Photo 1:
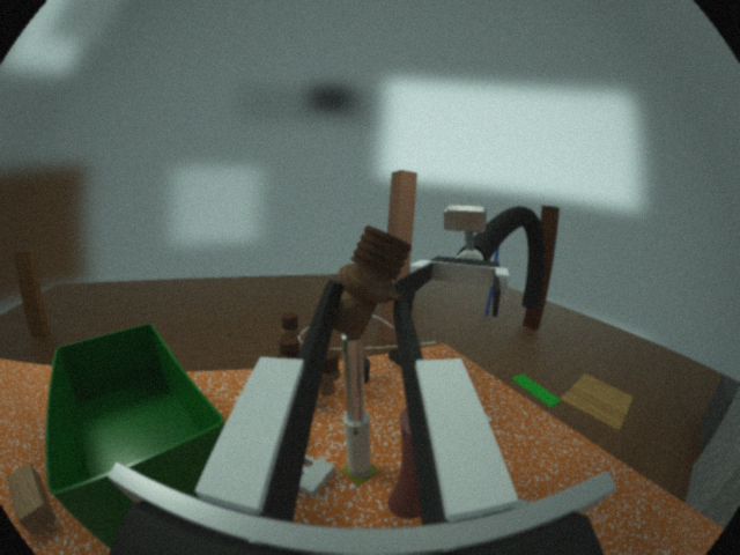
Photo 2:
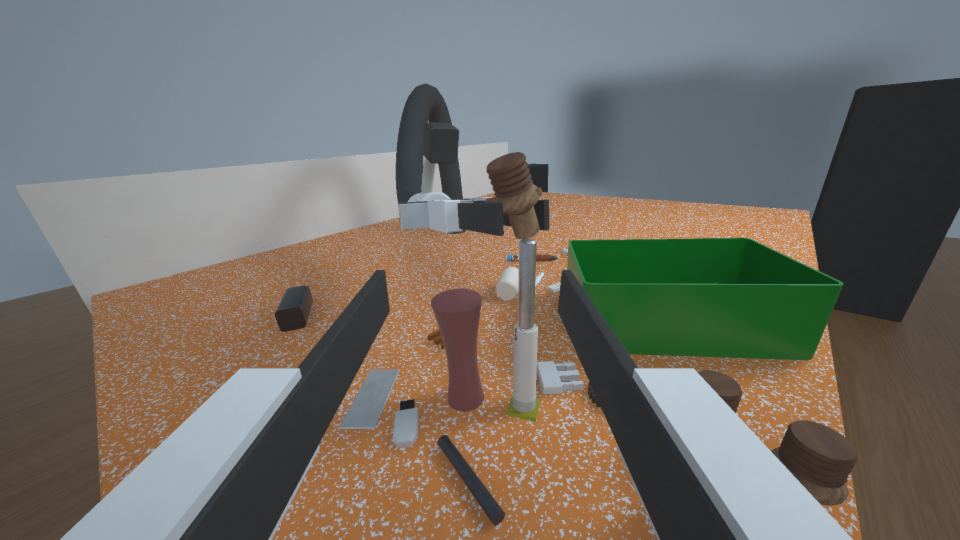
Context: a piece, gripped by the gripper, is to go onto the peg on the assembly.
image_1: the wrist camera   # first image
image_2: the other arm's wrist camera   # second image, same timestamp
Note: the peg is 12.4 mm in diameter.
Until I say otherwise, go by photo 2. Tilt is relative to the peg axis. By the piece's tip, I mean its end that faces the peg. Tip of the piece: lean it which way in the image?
Left
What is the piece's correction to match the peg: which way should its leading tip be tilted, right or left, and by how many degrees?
Left, 16 degrees
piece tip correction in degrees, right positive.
-16
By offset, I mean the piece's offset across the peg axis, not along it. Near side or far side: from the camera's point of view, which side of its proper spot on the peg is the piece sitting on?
Far side
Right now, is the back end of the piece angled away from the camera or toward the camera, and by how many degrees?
Toward the camera, 21 degrees
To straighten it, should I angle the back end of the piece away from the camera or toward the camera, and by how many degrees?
Away from the camera, 21 degrees
